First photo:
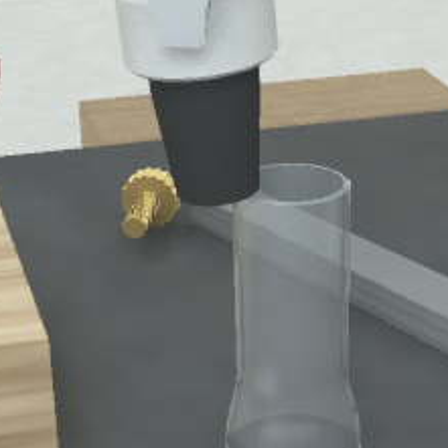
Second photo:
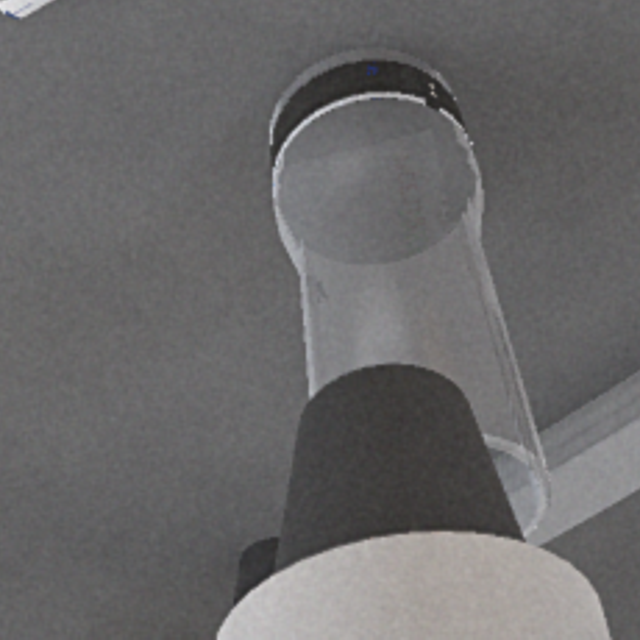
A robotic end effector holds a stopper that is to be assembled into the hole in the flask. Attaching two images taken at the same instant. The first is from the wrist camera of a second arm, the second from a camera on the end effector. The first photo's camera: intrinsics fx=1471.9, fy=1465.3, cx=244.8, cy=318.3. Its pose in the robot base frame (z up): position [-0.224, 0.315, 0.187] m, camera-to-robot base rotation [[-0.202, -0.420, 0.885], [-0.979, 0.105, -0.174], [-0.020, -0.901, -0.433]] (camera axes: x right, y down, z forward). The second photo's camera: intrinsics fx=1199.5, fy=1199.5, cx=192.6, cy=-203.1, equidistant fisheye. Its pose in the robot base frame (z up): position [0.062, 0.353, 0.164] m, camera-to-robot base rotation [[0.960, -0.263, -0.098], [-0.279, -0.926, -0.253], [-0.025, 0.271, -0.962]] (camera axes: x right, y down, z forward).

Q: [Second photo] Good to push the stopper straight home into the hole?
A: No. Swing the stopper's tail end 5 deg away from the camera, pivoting on its tip. Move the stopper 3.7 mm right and 15.7 mm away from the camera. Then push it straight in.

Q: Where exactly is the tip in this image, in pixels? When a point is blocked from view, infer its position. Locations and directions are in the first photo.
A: [218, 189]

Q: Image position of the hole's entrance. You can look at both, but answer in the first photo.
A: [291, 182]

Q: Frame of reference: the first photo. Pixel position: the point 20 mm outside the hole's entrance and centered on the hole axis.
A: [290, 90]

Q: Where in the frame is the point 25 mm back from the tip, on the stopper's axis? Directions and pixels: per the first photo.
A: [203, 72]

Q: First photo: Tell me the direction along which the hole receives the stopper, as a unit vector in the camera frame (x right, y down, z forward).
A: [0.02, 0.90, 0.43]

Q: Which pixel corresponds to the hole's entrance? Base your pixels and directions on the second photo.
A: [437, 513]

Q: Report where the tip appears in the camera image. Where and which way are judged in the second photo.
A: [385, 429]

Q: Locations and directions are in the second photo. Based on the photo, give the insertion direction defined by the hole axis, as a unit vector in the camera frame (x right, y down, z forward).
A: [0.02, -0.27, 0.96]

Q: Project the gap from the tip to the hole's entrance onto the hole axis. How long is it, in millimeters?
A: 0.9 mm

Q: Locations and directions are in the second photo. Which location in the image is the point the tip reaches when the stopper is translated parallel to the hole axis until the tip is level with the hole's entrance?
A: [384, 423]

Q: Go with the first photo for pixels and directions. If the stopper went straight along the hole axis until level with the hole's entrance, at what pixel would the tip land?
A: [218, 193]

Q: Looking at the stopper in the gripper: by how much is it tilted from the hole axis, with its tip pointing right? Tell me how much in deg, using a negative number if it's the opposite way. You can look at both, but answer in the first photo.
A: 5

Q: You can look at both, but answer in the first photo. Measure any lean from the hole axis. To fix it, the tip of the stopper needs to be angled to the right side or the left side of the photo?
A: It needs to be angled to the left side.
